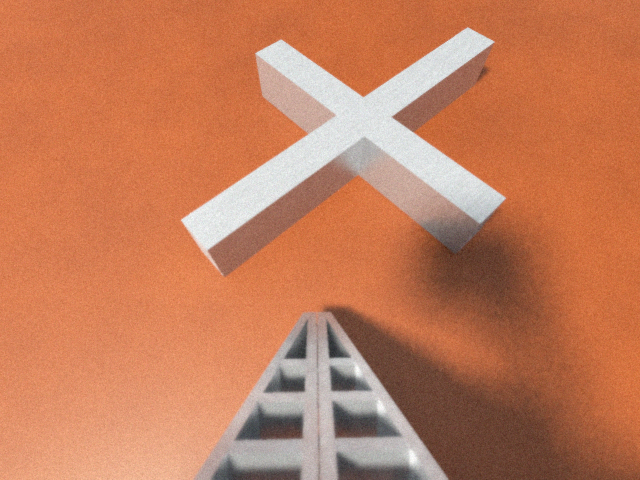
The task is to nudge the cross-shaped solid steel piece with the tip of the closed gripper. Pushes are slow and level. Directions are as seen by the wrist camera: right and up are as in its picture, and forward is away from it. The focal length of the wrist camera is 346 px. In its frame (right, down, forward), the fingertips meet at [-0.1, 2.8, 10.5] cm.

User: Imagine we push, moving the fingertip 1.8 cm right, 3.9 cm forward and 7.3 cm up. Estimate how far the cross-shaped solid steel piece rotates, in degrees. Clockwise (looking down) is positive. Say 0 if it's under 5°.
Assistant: 0

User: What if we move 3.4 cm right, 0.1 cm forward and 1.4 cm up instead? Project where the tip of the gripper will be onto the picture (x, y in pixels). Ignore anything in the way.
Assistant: [428, 284]

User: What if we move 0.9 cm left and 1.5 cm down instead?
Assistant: [288, 383]

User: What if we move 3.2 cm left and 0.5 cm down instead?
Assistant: [210, 350]
